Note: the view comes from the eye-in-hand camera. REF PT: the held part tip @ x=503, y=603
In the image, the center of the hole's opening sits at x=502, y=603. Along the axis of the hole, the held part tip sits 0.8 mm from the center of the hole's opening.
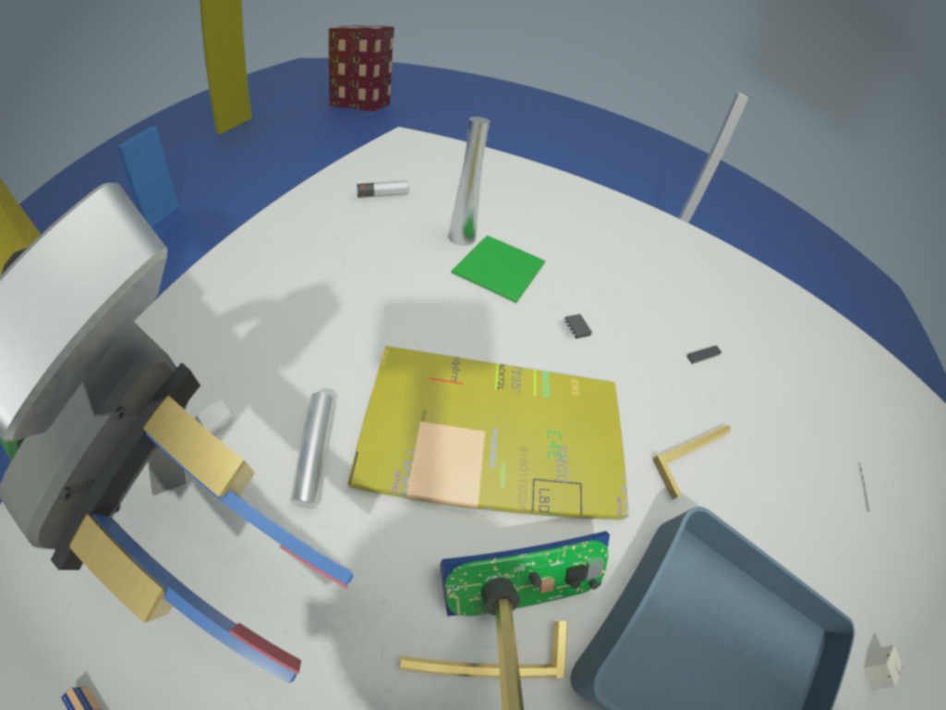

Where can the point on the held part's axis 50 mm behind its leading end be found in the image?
x=511, y=697
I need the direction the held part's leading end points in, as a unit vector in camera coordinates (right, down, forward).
[0.00, -0.13, 0.99]
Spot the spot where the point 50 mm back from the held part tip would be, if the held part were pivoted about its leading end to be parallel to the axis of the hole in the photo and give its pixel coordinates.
x=542, y=693
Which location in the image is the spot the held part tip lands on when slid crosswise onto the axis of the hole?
x=503, y=605
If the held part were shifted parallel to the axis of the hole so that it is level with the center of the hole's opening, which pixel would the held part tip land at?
x=502, y=601
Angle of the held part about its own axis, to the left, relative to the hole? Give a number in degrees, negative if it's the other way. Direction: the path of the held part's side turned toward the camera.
0
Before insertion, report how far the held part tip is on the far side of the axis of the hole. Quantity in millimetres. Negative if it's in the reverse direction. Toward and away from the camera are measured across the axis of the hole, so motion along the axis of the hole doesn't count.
-1.2
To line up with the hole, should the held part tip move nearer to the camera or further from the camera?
further
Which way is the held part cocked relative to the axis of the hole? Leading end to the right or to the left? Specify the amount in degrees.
right, 11°
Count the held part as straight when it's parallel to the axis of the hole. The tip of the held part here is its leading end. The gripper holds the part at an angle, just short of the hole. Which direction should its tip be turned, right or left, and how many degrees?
Left, 11 degrees
